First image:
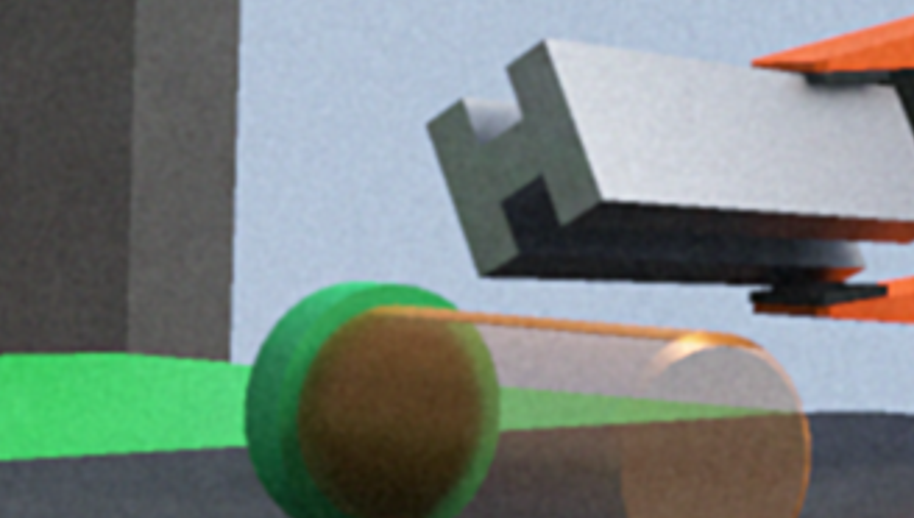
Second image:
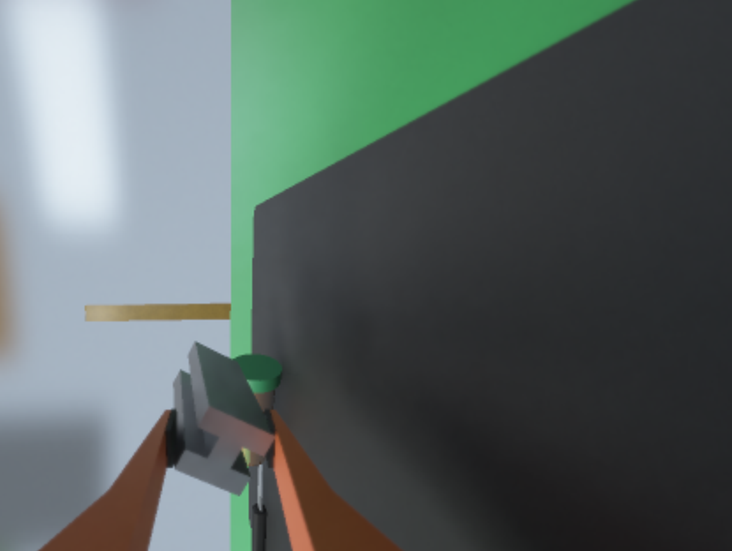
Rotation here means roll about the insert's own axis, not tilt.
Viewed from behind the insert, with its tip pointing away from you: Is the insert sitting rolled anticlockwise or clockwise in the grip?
clockwise

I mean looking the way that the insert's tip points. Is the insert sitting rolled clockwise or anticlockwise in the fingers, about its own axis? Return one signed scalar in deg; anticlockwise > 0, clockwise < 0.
-28

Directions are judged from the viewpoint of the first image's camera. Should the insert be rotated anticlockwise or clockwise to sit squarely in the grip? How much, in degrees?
clockwise, 28°

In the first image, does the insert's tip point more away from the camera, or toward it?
toward
